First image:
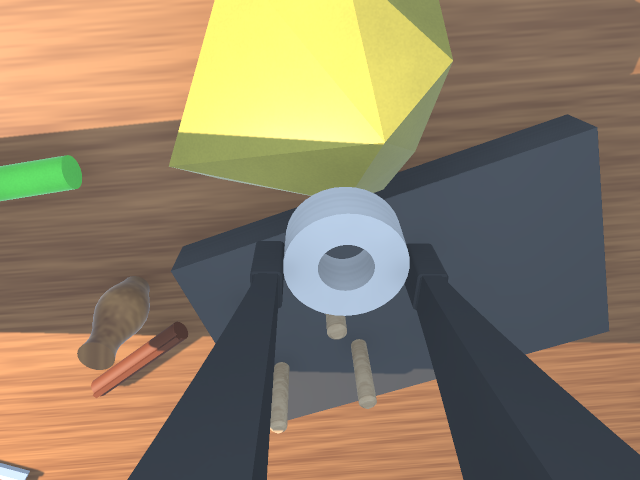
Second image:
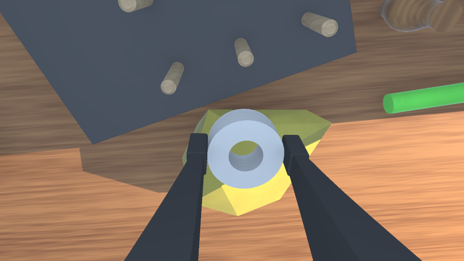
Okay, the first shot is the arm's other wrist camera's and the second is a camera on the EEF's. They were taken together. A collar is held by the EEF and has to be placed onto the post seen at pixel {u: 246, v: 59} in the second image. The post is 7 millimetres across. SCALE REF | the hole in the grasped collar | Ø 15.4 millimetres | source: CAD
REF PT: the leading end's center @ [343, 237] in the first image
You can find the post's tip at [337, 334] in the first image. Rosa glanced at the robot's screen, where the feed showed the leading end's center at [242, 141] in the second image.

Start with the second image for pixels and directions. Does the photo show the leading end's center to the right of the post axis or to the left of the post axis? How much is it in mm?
Left, 9.2 mm
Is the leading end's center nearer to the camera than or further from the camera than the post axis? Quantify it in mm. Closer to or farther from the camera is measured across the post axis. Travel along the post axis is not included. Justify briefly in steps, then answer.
The second image: leading end at [242, 141], post at [246, 59]
The first image: leading end at [343, 237], post at [337, 334]
Let g be the gap along the axis, d the offset away from the second image's camera, and s the offset to the right in the second image
s ≈ -9.2 mm
In the second image it looks 35.9 mm out along the axis: 0.25 g + 0.96 d + 0.14 s = 35.9
In the first image it looks -27.8 mm out along the axis: 0.65 g - 0.76 d + 0.09 s = -27.8
Solving: g = 2.9 mm, d = 38.0 mm
Answer: Further, 38.0 mm
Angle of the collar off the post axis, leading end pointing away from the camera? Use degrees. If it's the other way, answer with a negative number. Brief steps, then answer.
If it were straight, the collar would be seen about 30° from end-on
It's seen about 26° from end-on
Its tail end leans 30 - 26 = 4° nearer to the camera, so its leading end points further from the camera
Answer: 4
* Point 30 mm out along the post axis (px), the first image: [344, 403]
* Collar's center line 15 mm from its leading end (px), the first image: [346, 268]
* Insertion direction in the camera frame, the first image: [-0.03, -0.47, 0.88]
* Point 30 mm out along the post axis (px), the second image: [253, 81]
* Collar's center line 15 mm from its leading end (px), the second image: [245, 156]
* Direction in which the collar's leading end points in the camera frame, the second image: [-0.05, -0.40, 0.92]
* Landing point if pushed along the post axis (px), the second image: [242, 138]
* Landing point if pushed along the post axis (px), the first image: [342, 233]
